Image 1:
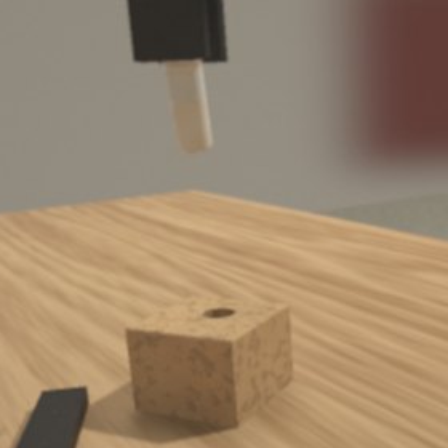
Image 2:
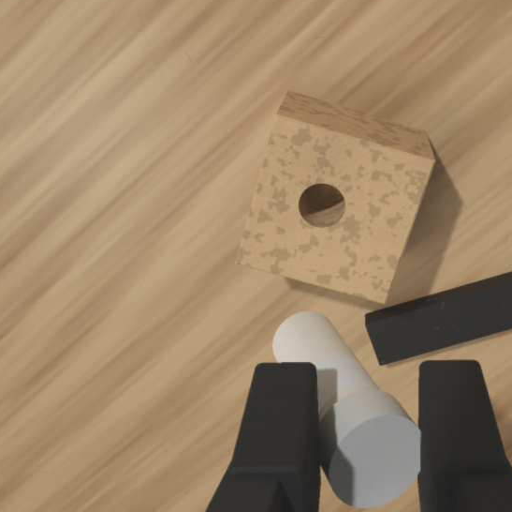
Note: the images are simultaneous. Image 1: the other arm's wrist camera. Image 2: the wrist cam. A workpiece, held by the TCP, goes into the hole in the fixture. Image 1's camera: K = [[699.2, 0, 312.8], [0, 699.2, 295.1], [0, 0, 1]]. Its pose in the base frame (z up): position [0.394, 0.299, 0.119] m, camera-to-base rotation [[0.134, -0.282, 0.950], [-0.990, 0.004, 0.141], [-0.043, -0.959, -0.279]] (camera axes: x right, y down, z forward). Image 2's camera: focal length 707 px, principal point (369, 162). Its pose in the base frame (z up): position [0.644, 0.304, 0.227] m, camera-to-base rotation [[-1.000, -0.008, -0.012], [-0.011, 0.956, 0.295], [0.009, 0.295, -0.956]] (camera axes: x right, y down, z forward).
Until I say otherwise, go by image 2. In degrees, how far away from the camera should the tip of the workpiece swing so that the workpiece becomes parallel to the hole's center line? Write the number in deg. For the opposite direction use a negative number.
-6

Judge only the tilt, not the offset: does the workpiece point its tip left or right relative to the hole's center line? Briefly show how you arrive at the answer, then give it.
Tip at (302, 338)
30 mm back along its center line: (354, 422)
If it were straight, that would be at (287, 438)
The difference has a component of 63.6 px right
At about 6.16 px/mm, that's 63.6 / 6.16 = 10.3 mm
Its rear end leans asin(10.3 / 30) = 20° that way, so its tip points left
Answer: left

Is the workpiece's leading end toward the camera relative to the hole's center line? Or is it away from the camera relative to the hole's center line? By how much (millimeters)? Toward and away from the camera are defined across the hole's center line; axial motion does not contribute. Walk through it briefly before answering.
Image 2: tip at (302, 338), hole at (322, 205)
Image 1: tip at (195, 146), hole at (218, 313)
Let g be the gap along the axis, d the offset away from image 2's camera, and s the offset to the right in image 2
s ≈ 0.3 mm
In image 2 it looks 27.0 mm out along the axis: 0.36 g + 0.93 d = 27.0
In image 1 it looks 63.7 mm out along the axis: 0.96 g + 0.13 d - 0.27 s = 63.7
Solving: g = 66.0 mm, d = 3.5 mm
Answer: away, 3.5 mm

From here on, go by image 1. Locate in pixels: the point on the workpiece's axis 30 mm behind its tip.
(183, 68)

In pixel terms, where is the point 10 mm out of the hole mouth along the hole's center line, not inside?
(216, 289)

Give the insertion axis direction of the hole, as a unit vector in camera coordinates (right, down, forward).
[0.04, 0.96, 0.28]

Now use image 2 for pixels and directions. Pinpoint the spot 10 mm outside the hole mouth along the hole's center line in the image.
(320, 218)

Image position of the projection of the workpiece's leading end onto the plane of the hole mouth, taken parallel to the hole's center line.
(321, 217)

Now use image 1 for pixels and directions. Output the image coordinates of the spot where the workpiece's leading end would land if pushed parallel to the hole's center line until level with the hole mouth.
(210, 313)

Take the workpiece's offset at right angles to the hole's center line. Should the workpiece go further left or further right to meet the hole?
right

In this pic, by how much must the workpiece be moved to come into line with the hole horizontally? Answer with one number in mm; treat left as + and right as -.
-3.4 mm
